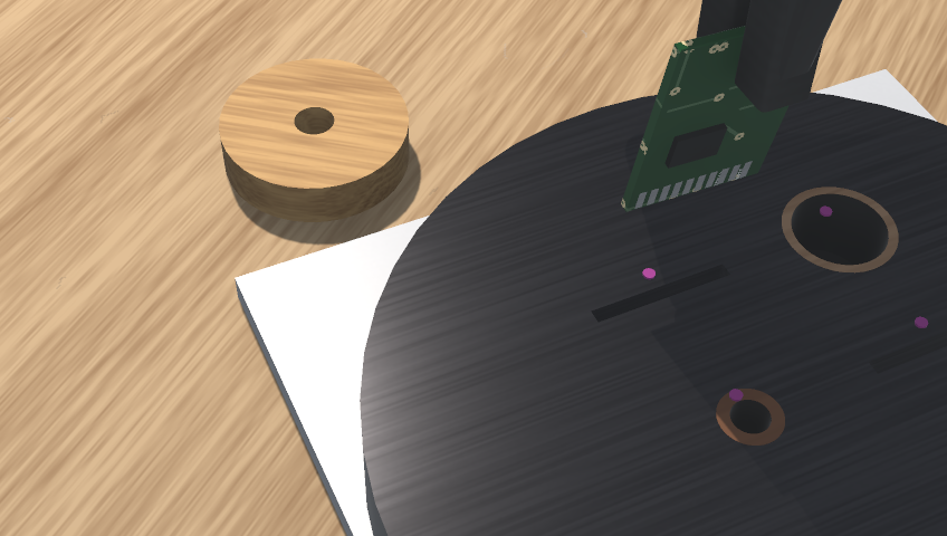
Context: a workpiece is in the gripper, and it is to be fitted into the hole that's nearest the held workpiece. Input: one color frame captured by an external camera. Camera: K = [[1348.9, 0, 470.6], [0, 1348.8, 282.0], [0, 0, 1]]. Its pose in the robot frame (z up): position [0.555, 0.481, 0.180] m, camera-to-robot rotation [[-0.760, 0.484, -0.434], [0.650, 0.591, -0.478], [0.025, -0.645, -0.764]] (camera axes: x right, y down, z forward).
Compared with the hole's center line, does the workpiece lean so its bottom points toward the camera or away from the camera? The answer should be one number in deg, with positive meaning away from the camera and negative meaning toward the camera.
5
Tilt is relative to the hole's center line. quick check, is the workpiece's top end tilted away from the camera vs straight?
no
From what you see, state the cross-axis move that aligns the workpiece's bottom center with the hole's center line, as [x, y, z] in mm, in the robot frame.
[6.7, 3.5, 0.0]
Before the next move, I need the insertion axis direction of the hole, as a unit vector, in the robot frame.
[0.00, 0.00, -1.00]
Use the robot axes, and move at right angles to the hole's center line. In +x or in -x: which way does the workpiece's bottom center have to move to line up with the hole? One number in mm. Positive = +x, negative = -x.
6.7
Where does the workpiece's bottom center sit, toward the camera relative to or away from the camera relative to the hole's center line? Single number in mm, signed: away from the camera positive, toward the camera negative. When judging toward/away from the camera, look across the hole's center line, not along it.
7.4
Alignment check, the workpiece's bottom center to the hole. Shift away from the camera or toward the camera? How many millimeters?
toward, 7.4 mm
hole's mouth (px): (661, 292)
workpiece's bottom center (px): (690, 189)
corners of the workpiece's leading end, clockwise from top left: (620, 204), (752, 166), (757, 173), (625, 212)
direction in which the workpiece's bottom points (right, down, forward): [-0.11, 0.56, 0.82]
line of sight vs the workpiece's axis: 41°
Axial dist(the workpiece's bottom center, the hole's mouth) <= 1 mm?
no
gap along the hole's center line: 15.9 mm
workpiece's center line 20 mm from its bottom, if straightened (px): (711, 88)
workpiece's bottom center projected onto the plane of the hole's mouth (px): (675, 259)
